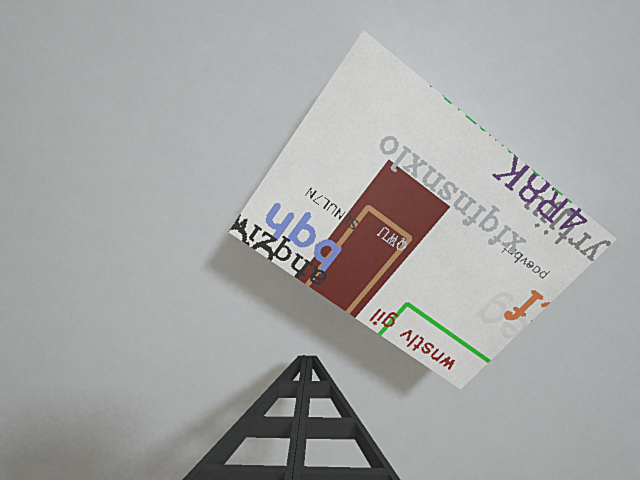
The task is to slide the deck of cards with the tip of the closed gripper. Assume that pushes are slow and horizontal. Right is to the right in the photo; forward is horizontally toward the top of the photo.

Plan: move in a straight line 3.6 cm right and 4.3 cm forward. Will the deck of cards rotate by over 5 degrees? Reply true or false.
true

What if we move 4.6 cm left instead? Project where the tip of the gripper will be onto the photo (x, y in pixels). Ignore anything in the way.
(187, 358)
